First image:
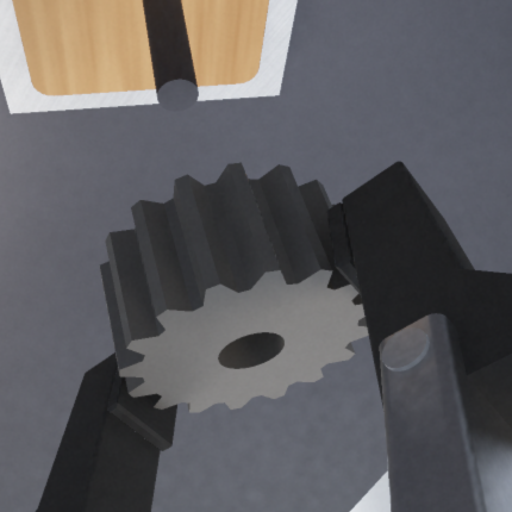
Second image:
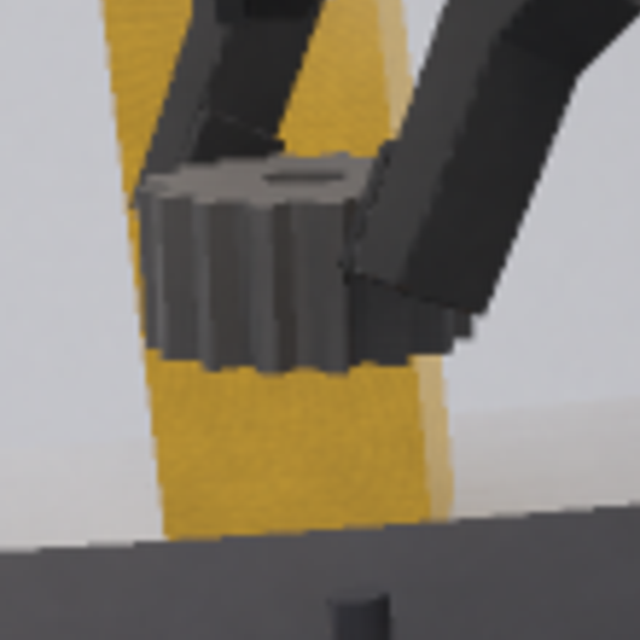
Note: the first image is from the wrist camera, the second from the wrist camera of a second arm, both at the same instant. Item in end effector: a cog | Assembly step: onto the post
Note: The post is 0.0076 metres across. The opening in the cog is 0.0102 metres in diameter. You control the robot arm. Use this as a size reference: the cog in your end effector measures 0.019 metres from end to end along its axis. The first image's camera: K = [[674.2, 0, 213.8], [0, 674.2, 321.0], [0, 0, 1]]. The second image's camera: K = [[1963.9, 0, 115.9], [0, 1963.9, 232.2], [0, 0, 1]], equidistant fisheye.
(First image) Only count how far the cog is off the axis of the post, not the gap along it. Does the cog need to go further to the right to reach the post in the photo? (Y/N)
N
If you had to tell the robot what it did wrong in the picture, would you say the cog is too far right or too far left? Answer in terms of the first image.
I'd say it's too far right.
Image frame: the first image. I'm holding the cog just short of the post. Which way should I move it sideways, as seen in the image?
Left.
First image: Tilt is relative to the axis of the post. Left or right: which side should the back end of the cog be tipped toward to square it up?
Left
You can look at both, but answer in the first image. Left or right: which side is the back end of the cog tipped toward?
Right
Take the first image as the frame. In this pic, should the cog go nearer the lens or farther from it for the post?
Nearer
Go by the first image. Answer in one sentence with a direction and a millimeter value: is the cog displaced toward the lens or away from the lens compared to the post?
It is displaced 2.3 mm away from the lens.
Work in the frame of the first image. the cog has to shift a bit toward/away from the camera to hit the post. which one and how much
toward, 2.3 mm
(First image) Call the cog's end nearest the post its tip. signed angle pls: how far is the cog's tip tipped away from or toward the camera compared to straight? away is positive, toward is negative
+5°
